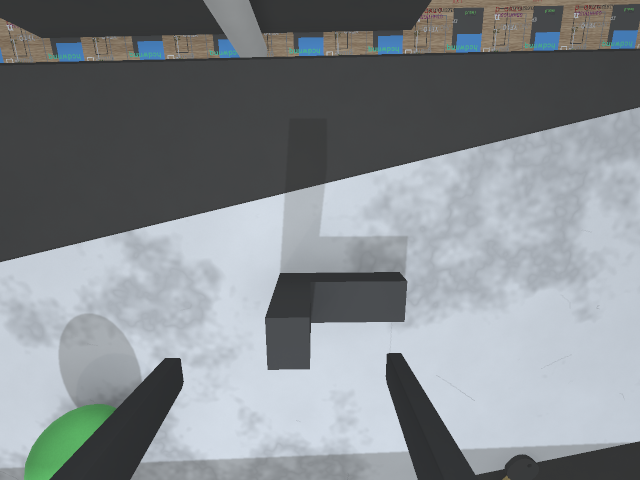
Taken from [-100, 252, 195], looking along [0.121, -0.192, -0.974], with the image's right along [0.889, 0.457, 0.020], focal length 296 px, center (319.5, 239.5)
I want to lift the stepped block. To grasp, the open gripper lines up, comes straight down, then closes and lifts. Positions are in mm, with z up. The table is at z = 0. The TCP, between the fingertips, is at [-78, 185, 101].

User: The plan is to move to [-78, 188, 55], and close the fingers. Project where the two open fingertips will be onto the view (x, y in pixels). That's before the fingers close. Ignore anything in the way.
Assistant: [224, 306] and [368, 303]

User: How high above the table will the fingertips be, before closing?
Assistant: 55 mm

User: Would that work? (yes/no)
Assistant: yes

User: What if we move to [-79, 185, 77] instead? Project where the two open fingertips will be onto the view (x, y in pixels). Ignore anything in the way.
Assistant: [203, 333] and [371, 330]

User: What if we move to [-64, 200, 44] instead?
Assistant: [262, 289] and [397, 286]
